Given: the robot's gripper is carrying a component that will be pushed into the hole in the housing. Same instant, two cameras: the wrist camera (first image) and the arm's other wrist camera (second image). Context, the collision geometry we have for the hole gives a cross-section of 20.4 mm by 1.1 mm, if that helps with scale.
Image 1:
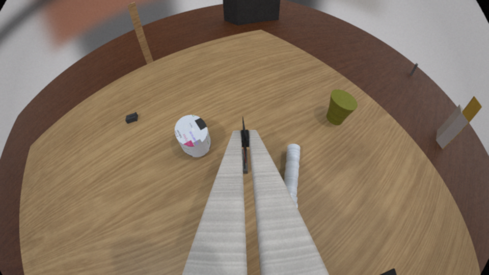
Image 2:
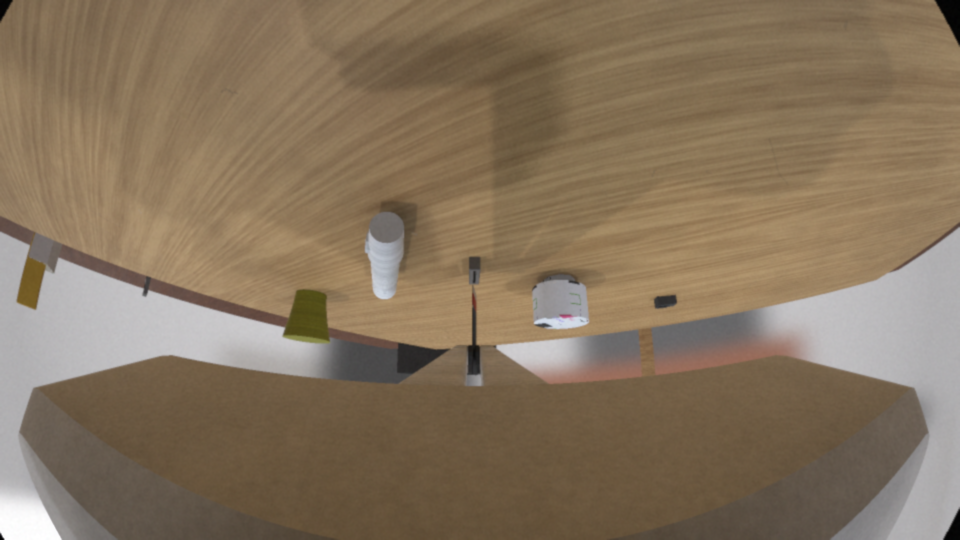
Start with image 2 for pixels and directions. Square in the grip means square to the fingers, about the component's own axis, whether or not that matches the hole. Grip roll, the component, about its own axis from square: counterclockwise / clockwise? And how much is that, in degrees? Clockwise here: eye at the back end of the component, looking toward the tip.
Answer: counterclockwise, 5°

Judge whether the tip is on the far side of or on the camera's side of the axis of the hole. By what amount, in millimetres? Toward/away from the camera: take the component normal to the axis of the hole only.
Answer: far side, 0.1 mm

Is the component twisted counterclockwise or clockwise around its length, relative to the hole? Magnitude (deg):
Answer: counterclockwise, 6°

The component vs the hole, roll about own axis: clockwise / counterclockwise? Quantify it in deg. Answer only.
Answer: counterclockwise, 6°
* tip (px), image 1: [244, 155]
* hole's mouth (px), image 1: [244, 159]
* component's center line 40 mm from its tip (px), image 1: [244, 129]
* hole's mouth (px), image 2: [474, 277]
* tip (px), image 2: [474, 290]
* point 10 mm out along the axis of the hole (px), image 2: [474, 295]
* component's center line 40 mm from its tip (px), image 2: [474, 366]
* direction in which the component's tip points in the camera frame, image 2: [0.00, -0.95, 0.32]
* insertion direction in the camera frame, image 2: [0.00, -0.95, 0.32]
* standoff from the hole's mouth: 7.3 mm
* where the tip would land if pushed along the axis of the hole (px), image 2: [474, 277]
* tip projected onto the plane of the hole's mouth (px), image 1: [244, 159]
